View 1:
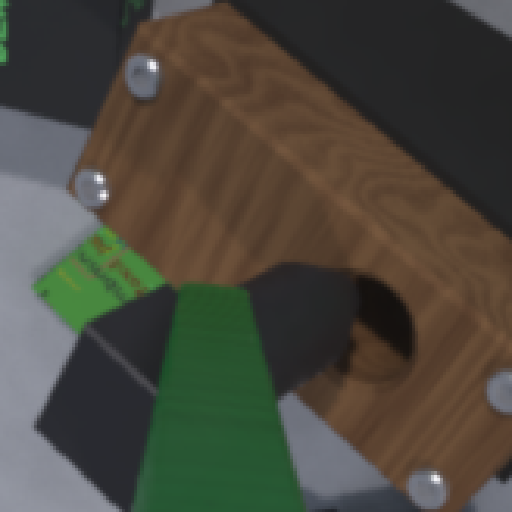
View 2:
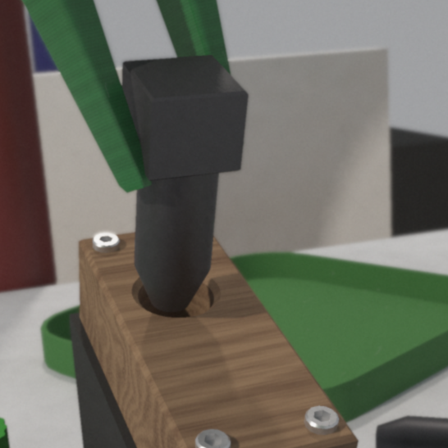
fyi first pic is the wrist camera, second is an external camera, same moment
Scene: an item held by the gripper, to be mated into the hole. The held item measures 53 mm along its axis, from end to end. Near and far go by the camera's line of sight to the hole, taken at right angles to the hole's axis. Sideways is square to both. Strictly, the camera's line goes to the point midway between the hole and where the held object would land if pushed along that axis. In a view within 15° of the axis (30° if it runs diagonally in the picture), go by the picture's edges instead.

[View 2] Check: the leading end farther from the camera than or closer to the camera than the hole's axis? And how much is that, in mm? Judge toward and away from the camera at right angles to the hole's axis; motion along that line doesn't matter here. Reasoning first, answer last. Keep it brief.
View 2: leading end at (170, 300), hole at (176, 291)
View 1: leading end at (334, 296), hole at (358, 332)
Let g be the gap along the axis, d the offset away from view 2's camera, and s the offset to the right in view 2
s ≈ -1.3 mm
In view 2 it looks -2.0 mm out along the axis: 0.82 g + 0.57 d = -2.0
In view 1 it looks -6.4 mm across the axis (down is positive): 1.0 d - 0.05 s = -6.4
Solving: g = 2.1 mm, d = -6.5 mm
=> 6.5 mm closer
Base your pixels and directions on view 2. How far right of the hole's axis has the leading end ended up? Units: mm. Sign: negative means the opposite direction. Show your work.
Leading end at (170, 300), hole at (176, 291)
Gap along the axis ≈ 2.0 mm
Pushed straight in, it lands at (169, 307)
Its miss has a component of 5.7 px left
Scale that way ≈ 4.44 px/mm
Offset = 5.7 / 4.44 = 1.3 mm
=> -1.3
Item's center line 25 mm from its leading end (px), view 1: (241, 352)
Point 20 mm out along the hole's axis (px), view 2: (180, 215)
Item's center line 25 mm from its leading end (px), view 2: (176, 202)
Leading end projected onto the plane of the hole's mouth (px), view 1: (341, 292)
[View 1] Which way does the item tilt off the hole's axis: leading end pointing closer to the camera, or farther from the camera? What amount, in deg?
1° closer
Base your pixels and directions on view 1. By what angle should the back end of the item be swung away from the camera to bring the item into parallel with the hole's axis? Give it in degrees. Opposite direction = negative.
-1
